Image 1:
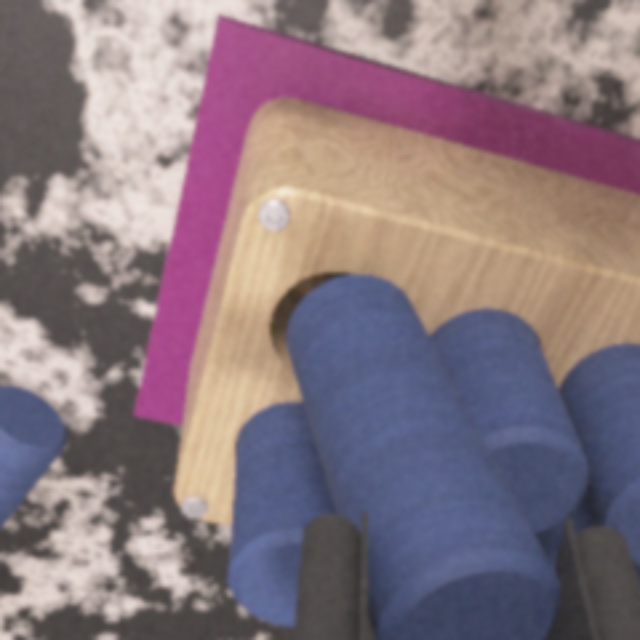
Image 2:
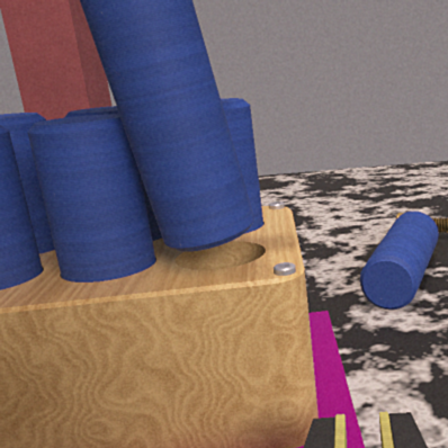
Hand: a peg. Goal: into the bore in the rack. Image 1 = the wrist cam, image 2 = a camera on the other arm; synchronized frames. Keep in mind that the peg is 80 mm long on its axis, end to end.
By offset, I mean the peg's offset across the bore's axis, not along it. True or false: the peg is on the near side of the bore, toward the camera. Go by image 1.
True
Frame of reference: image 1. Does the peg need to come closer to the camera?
No.
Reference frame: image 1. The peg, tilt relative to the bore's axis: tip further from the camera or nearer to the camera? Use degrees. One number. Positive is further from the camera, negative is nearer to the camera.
-1
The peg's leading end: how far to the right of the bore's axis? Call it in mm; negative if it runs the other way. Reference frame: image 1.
+3.1
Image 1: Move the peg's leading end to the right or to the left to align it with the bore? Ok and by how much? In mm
left, 3.1 mm
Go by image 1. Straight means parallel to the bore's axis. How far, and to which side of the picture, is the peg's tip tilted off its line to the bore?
9° to the left
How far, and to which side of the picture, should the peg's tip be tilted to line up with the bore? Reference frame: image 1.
9° to the right
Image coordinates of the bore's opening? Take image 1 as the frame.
(334, 329)
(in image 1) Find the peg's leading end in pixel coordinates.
(350, 329)
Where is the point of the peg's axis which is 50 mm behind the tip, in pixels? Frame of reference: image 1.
(416, 490)
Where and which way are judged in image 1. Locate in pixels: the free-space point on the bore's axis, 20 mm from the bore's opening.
(339, 384)
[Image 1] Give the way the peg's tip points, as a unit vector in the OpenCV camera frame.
[-0.21, -0.59, 0.78]
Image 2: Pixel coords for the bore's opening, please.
(220, 254)
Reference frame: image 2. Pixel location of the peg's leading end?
(211, 235)
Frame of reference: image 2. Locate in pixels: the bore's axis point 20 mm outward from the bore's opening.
(211, 189)
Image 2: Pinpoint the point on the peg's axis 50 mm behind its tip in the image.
(155, 57)
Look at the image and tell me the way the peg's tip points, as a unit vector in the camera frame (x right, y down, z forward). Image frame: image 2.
[0.20, 0.90, 0.39]
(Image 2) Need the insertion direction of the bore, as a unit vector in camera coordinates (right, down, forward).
[0.06, 0.94, 0.34]
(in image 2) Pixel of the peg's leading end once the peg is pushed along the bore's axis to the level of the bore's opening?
(215, 260)
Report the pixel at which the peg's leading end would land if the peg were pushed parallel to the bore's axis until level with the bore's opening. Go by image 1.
(348, 310)
